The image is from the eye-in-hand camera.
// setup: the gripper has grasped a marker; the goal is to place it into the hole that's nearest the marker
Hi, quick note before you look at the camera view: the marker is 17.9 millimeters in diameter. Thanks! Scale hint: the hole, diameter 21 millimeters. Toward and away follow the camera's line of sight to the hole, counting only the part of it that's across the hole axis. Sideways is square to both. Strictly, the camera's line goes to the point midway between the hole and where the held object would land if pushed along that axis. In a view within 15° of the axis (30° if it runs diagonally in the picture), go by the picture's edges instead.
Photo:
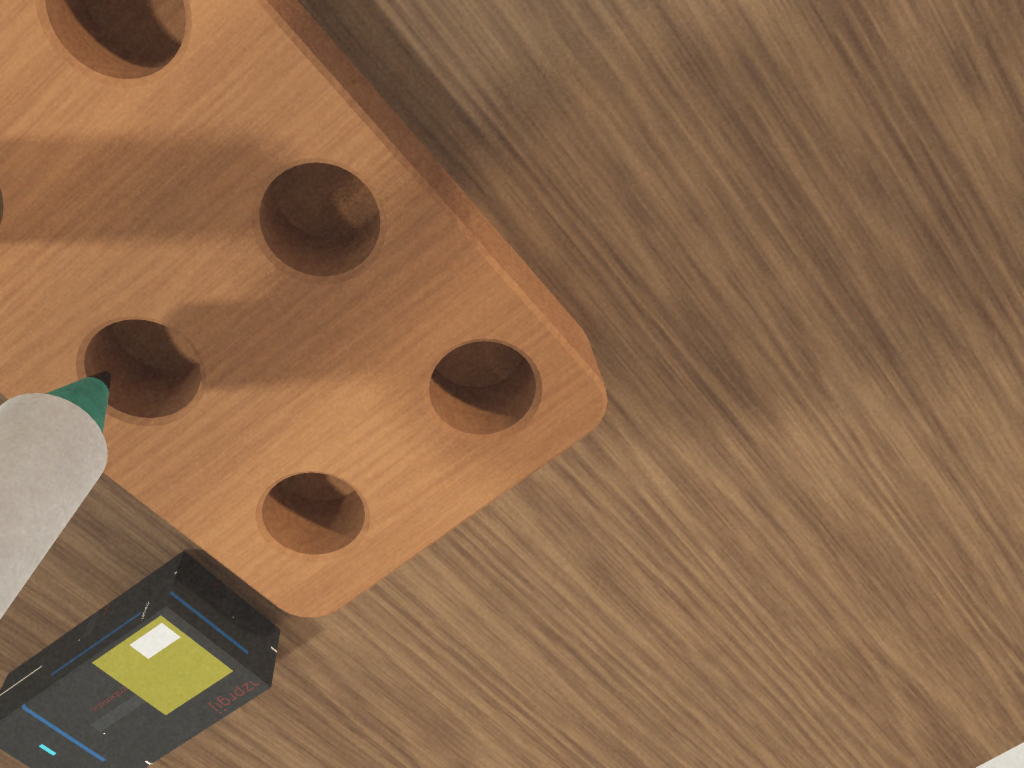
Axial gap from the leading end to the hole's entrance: 8.9 mm
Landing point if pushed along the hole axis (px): (118, 352)
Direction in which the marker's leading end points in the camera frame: [0.00, -0.45, 0.89]
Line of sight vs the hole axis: 32°
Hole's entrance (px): (141, 372)
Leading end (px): (105, 375)
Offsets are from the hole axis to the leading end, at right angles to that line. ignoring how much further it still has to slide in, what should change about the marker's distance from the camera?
make it farther
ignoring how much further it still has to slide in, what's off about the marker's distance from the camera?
it's too close
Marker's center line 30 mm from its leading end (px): (31, 465)
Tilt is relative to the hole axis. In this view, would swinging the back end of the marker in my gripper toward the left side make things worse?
Yes
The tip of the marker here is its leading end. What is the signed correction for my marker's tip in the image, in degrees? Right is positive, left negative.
-6°
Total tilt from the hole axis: 6°
